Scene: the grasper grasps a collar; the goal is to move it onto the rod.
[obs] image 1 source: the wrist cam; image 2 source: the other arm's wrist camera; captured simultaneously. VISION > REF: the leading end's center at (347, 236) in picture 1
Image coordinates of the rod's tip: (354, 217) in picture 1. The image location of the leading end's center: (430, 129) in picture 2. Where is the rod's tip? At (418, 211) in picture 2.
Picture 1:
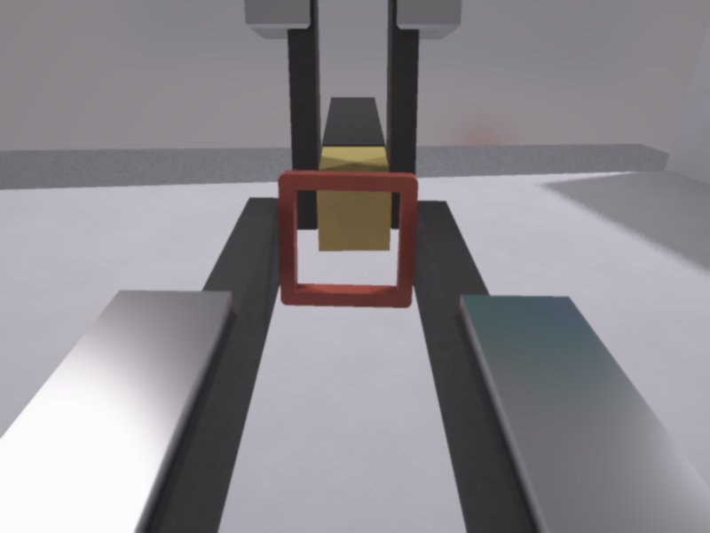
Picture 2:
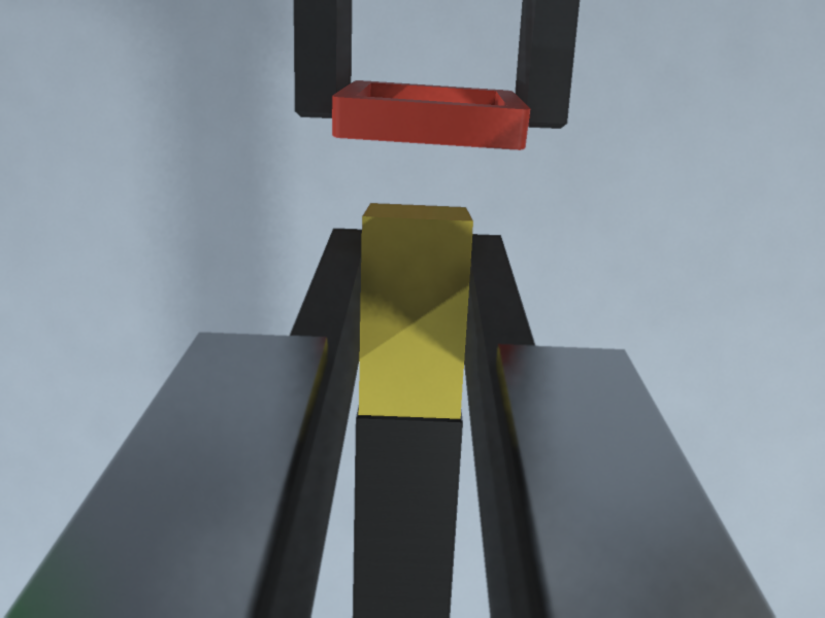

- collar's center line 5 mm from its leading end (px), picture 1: (347, 241)
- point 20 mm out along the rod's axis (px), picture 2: (422, 112)
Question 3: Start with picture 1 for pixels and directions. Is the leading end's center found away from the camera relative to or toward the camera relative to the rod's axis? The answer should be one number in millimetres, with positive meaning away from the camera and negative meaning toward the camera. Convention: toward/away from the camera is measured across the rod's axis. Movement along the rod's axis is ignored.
-0.8
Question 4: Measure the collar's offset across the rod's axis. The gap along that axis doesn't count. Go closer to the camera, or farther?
Farther.
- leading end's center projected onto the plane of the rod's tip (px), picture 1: (348, 214)
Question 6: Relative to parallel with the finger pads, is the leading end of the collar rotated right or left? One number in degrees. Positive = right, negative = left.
1
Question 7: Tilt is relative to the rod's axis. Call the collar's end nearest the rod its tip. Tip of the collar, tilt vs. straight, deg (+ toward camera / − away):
-8°
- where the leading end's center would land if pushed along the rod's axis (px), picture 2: (426, 212)
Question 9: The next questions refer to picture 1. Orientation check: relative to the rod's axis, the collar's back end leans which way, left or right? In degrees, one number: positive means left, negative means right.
1
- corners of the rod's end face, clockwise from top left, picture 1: (316, 182), (391, 182), (390, 250), (318, 251)
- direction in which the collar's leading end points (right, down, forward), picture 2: [-0.06, 0.91, 0.41]
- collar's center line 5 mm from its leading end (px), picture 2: (431, 104)
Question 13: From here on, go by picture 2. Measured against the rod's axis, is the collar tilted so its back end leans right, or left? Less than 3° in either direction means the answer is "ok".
ok
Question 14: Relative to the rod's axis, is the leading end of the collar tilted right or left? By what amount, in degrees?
left, 1°
